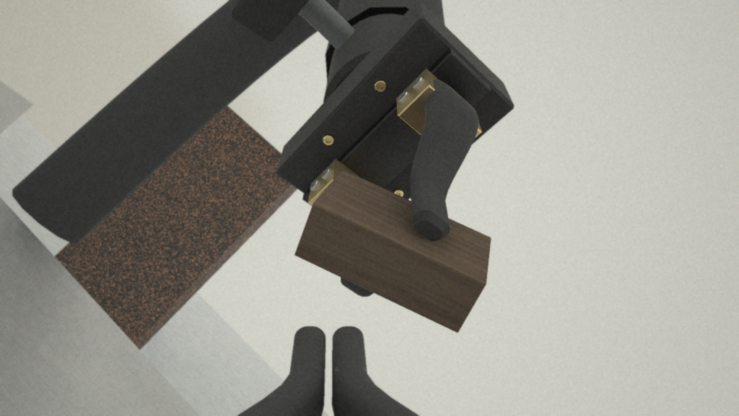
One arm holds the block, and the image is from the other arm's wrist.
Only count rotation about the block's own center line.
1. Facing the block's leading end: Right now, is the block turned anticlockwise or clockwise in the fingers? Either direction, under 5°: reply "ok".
anticlockwise
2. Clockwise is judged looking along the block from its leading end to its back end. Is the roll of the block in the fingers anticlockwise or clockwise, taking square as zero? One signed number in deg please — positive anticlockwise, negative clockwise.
22.6
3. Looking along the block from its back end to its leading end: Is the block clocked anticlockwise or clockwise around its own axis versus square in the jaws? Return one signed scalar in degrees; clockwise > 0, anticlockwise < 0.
22.6
